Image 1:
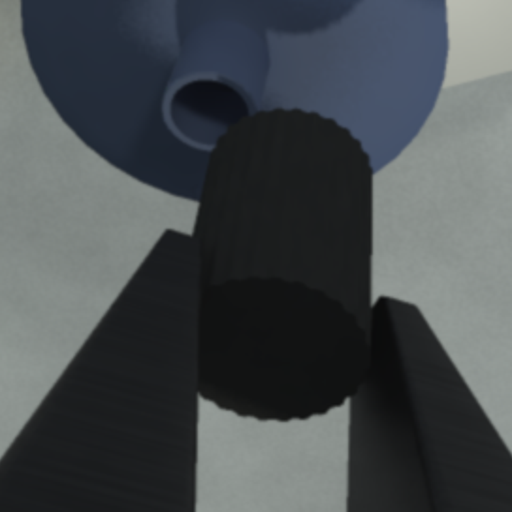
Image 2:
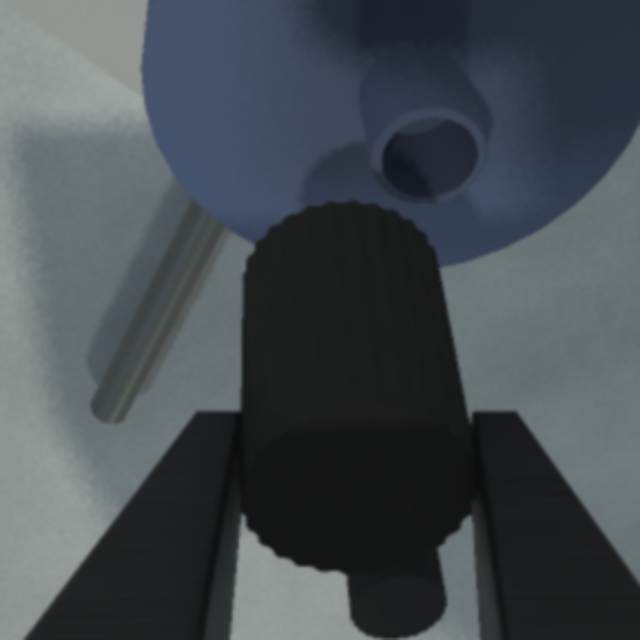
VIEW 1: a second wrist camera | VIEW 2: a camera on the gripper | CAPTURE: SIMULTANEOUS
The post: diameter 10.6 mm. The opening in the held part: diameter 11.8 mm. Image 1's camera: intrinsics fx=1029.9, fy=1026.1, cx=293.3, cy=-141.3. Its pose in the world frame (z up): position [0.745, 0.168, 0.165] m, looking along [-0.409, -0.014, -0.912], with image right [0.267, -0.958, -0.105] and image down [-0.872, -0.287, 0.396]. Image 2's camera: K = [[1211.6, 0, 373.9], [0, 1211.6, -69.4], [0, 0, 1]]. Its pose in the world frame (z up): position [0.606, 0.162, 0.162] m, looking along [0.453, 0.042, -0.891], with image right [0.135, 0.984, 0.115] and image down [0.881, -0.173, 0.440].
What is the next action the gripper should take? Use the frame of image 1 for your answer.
Move the held part 9.5 mm left and 2.5 mm farther from the camera. Then push it straight on.
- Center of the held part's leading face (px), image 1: [290, 174]
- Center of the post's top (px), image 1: [209, 112]
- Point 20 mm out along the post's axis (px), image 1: [169, 250]
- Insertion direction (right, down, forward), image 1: [0.10, -0.40, 0.91]
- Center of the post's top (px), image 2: [429, 158]
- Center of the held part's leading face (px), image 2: [341, 279]
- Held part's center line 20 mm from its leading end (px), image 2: [359, 485]
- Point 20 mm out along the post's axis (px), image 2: [472, 322]
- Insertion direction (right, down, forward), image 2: [-0.12, -0.44, 0.89]
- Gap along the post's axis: 9.5 mm
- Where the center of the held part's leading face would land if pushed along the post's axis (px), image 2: [331, 205]
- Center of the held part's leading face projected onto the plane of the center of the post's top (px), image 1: [300, 114]
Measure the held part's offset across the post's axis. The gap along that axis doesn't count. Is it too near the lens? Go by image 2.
No
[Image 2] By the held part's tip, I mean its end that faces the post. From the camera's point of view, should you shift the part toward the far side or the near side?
The near side
